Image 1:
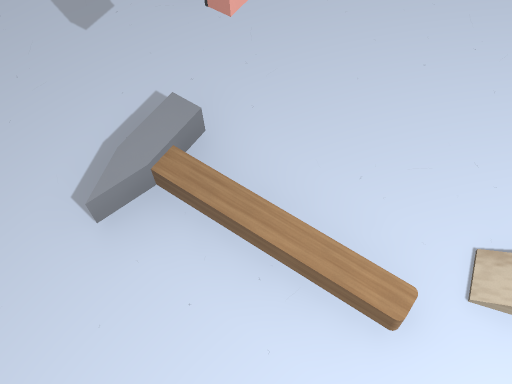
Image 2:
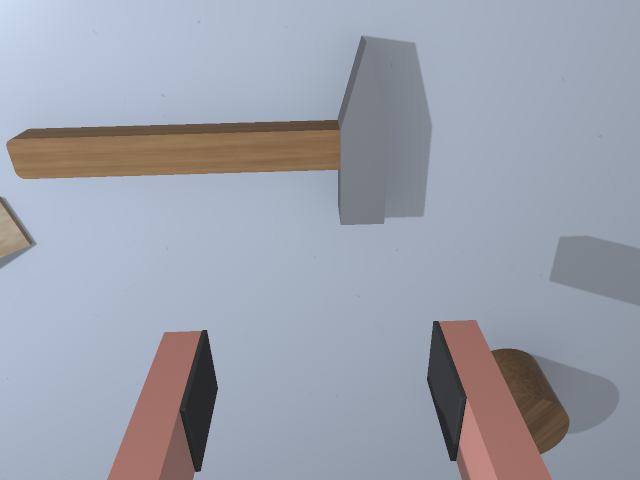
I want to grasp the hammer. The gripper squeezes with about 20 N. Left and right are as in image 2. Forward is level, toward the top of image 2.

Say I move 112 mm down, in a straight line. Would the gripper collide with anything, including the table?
No.

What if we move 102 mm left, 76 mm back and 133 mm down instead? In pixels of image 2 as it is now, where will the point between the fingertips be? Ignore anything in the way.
[144, 297]

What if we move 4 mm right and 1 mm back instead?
[335, 357]

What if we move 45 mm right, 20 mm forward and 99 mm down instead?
[417, 163]

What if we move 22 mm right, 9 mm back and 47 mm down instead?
[374, 285]

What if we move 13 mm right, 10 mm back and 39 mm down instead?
[355, 301]

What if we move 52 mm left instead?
[137, 358]

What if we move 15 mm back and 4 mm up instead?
[321, 403]
